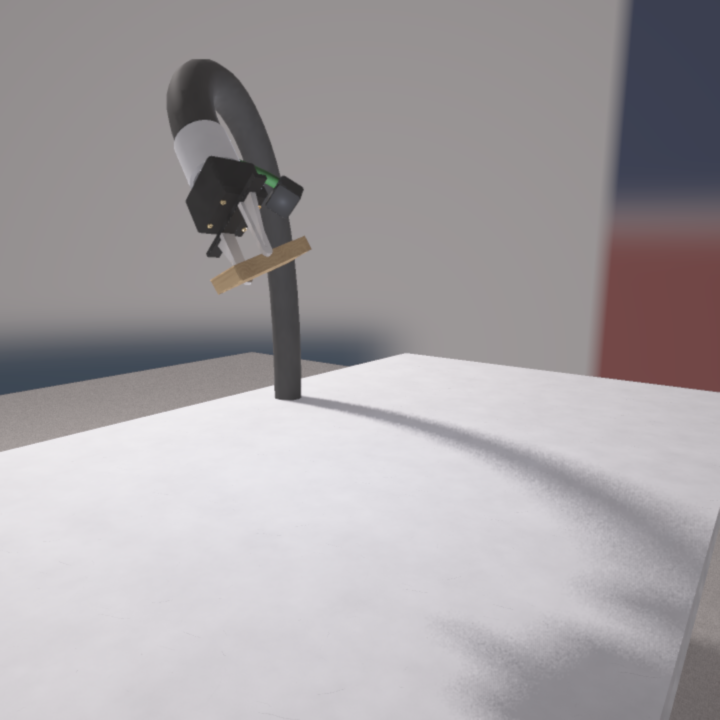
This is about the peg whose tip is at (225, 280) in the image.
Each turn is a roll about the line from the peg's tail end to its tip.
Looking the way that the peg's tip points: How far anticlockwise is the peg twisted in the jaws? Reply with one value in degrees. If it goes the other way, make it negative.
+19.2
